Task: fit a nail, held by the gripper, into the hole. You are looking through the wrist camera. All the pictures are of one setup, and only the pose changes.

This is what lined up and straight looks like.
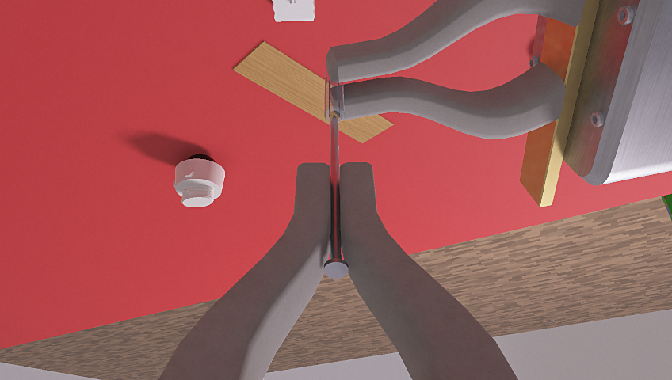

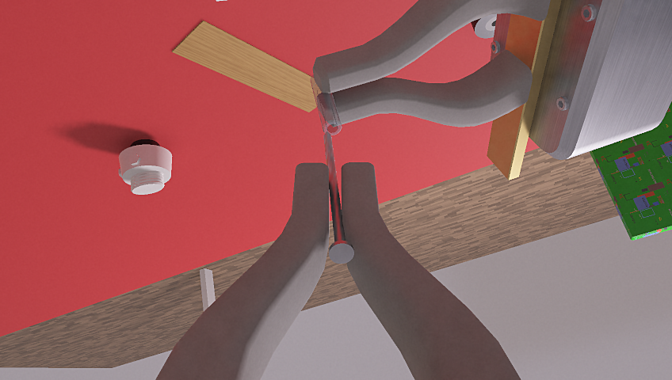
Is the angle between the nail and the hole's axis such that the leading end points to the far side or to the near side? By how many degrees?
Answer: 16° to the far side
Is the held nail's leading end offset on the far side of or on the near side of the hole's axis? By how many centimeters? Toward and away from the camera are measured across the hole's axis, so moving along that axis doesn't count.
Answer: 0.17 cm to the near side

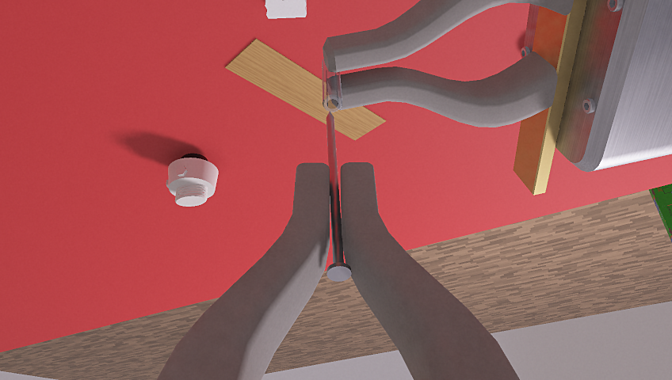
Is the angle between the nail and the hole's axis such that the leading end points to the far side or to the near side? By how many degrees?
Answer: 3° to the near side
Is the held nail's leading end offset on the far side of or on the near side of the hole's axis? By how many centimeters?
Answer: 0.00 cm

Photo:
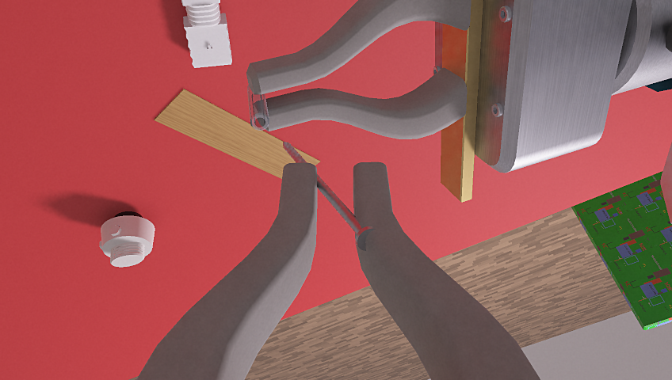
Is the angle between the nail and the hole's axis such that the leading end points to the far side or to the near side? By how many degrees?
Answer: 6° to the far side
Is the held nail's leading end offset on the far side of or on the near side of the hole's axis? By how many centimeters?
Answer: 0.26 cm to the far side

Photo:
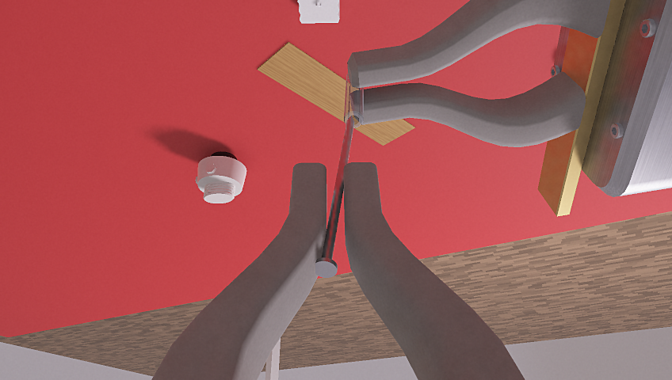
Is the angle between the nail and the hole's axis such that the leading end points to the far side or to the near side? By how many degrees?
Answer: 0°
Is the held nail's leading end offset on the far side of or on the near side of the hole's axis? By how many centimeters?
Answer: 0.28 cm to the near side

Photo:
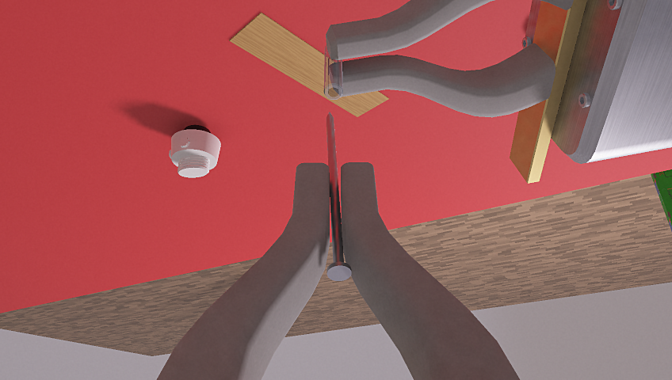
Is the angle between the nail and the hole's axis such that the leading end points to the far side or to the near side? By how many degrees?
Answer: 1° to the far side
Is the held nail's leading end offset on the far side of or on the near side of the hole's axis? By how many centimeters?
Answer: 0.04 cm to the far side

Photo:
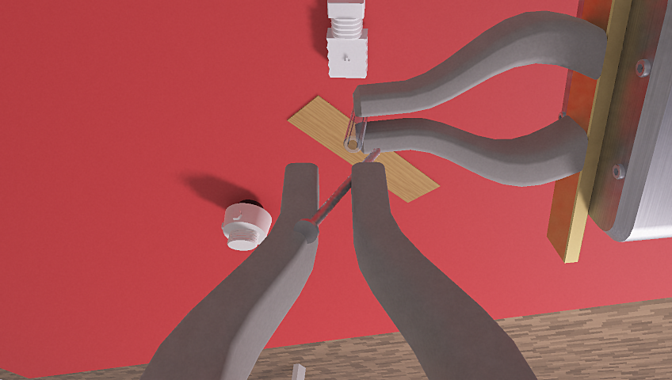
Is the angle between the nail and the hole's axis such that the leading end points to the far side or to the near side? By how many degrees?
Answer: 9° to the far side
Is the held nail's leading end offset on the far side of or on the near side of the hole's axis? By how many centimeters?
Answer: 0.30 cm to the near side
